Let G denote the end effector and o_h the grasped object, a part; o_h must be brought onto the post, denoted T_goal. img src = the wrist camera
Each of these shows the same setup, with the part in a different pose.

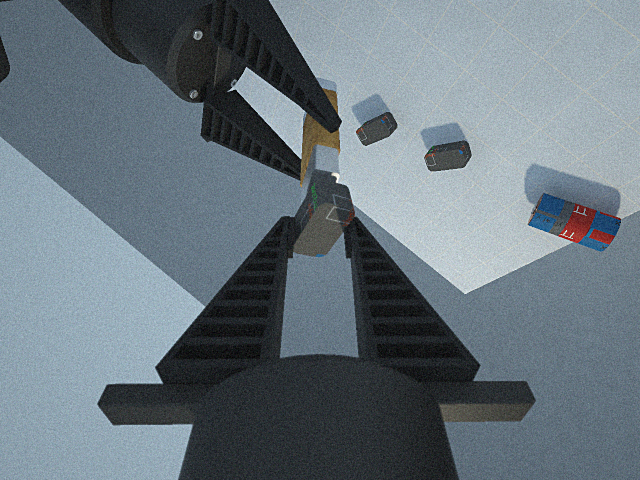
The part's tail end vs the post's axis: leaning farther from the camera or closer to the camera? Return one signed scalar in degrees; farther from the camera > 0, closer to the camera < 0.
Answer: 0
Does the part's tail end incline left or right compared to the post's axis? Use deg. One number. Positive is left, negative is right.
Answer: -7
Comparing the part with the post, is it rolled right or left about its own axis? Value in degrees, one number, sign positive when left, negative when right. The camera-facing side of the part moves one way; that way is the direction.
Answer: -10
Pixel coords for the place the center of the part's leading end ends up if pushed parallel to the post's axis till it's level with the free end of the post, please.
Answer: (318, 189)

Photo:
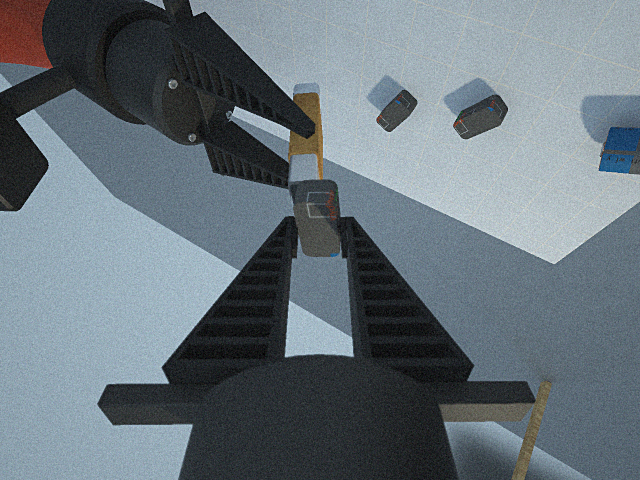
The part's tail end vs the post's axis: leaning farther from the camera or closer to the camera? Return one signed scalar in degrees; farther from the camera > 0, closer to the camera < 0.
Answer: -3
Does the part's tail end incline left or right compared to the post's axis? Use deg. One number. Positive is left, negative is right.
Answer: 6
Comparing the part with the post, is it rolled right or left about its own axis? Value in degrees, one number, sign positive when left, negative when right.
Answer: 2
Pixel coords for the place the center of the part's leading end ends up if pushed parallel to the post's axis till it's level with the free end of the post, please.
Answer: (321, 204)

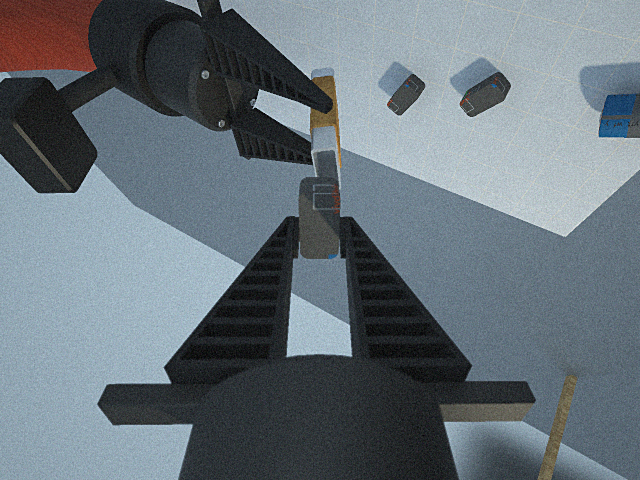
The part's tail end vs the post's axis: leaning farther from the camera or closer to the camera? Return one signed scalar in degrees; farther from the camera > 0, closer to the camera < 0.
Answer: -17
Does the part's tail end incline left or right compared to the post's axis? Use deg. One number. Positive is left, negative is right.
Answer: -1
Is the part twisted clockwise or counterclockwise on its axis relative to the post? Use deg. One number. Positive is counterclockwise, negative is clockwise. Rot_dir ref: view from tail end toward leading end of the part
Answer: -8
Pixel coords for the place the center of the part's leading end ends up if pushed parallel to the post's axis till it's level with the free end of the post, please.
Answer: (319, 166)

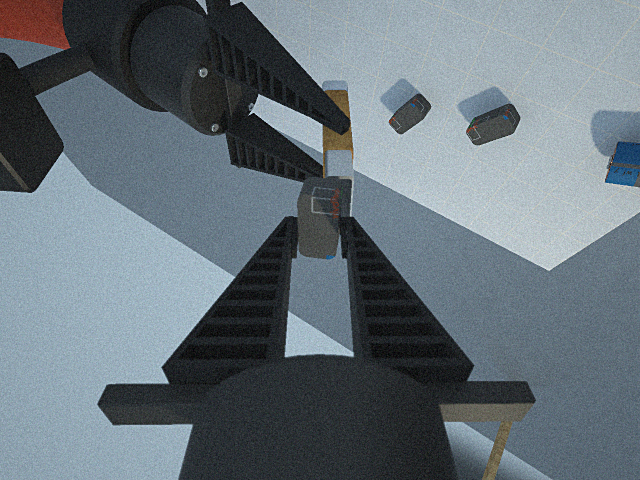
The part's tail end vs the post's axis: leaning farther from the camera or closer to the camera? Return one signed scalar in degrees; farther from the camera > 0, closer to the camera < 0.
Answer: -11
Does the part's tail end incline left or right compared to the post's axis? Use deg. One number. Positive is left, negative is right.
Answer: 8
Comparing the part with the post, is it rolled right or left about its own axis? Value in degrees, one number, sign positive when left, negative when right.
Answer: -1
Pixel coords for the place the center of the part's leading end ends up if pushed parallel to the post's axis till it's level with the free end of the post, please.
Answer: (322, 201)

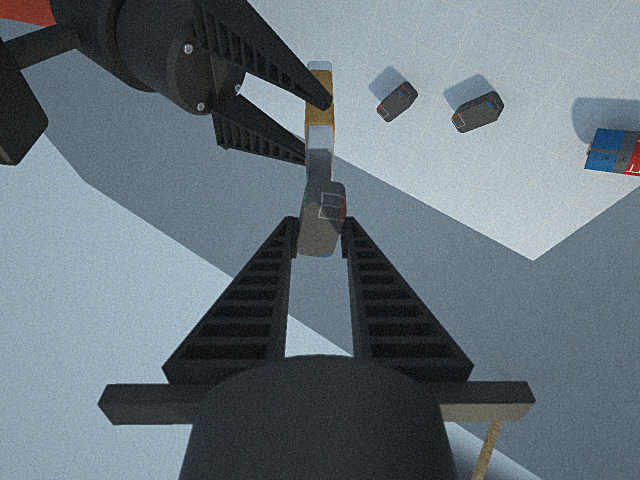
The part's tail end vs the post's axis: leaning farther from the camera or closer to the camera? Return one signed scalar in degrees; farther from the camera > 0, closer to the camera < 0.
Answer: -2
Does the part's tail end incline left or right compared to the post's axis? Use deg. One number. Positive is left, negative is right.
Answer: 0
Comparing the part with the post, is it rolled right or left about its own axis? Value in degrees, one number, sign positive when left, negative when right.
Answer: -11
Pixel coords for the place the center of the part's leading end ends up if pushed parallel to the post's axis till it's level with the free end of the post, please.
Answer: (319, 183)

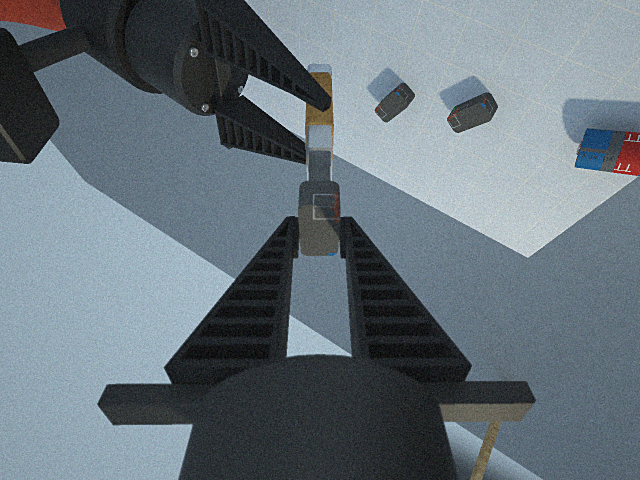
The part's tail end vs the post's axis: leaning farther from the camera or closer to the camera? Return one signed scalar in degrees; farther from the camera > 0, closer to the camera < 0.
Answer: 0
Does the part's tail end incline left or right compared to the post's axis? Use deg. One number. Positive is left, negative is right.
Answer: 0
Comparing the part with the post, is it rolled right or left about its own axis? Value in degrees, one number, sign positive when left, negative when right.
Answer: 0
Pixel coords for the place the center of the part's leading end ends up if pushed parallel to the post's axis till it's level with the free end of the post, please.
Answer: (319, 171)

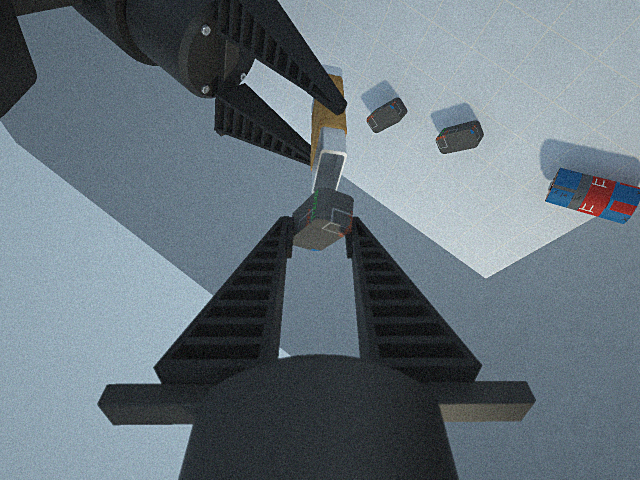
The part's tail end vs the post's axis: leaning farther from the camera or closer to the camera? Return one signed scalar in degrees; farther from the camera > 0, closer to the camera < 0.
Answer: 16
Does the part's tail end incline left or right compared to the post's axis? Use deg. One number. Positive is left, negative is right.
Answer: 7
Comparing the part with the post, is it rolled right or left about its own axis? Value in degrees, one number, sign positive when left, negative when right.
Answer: -17
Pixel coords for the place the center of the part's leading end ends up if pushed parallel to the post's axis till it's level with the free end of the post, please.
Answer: (321, 172)

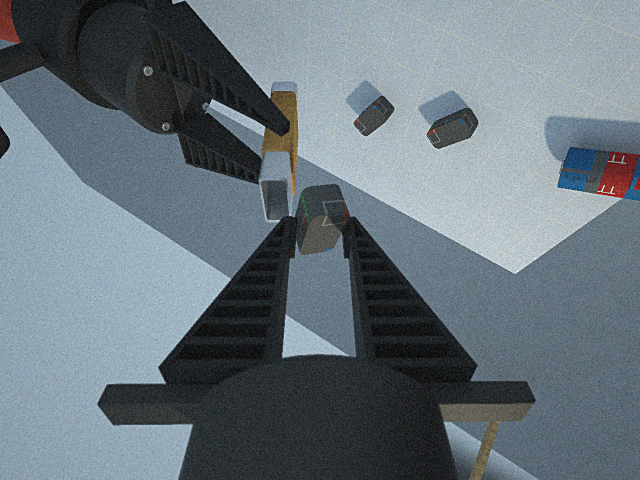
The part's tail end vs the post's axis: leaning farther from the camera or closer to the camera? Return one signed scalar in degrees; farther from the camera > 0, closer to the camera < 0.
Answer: 11
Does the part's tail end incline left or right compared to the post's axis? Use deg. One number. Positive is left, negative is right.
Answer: -17
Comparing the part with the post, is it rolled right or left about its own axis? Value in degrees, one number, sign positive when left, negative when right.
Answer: -10
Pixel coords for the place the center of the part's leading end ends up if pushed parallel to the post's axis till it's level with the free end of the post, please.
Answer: (314, 197)
